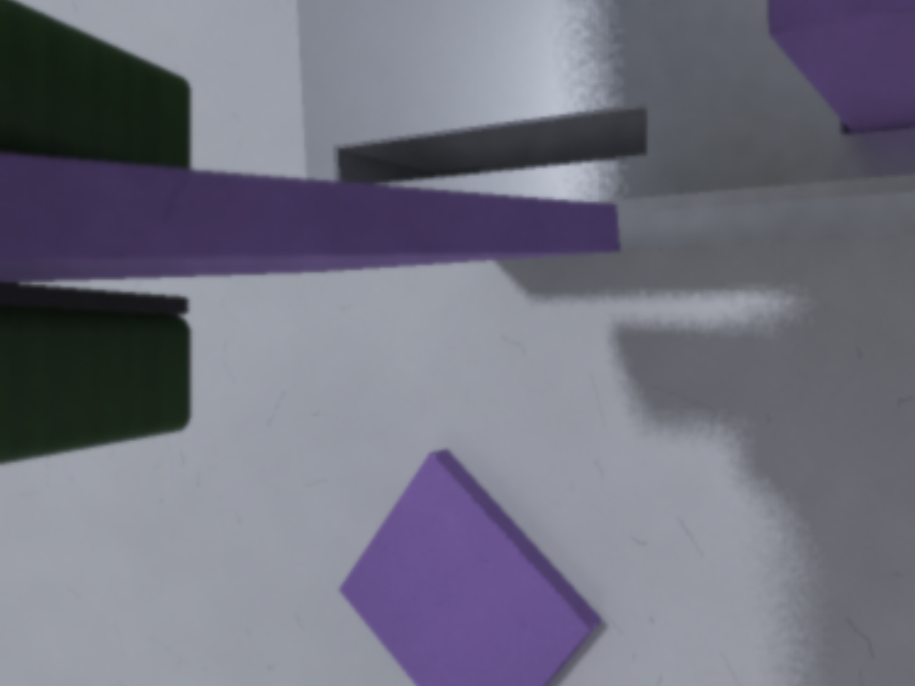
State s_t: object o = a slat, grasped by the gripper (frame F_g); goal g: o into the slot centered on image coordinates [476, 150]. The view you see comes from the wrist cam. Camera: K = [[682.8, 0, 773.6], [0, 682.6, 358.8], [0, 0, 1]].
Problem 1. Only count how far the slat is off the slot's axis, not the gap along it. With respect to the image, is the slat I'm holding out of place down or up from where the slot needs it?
down
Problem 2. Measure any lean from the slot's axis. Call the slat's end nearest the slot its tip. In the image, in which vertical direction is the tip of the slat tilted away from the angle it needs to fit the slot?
Up
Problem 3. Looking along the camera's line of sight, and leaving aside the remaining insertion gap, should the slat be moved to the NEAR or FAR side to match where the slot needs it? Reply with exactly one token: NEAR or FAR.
FAR
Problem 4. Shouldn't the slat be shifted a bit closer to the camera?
No
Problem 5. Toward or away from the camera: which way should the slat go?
Away from the camera
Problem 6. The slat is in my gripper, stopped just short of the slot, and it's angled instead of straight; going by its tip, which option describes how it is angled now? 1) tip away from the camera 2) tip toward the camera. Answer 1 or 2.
2
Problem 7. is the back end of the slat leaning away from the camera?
yes
